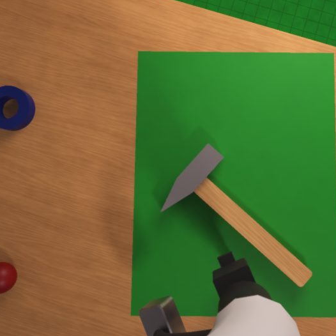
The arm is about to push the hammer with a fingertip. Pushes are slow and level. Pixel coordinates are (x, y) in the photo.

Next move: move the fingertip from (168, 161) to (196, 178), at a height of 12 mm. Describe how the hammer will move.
It slides along with almost no turn.

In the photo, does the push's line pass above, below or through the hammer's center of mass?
Through it

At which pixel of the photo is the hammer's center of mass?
(200, 180)

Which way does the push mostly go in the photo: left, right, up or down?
right
